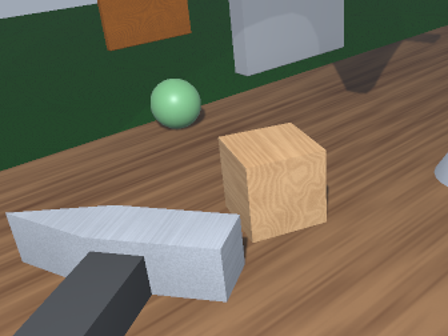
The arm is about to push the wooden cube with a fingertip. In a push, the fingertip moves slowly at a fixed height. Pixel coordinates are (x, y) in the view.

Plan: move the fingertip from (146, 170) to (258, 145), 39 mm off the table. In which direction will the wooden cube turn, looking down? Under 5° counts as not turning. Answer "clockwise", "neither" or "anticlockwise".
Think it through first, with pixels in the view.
In the view, it goes mostly right.
The center of mass is at (272, 179). Projected to the push's height, it's at (271, 154).
The push's line passes above the center of mass.
Pushing right, above the center of mass, turns it clockwise.
Answer: clockwise
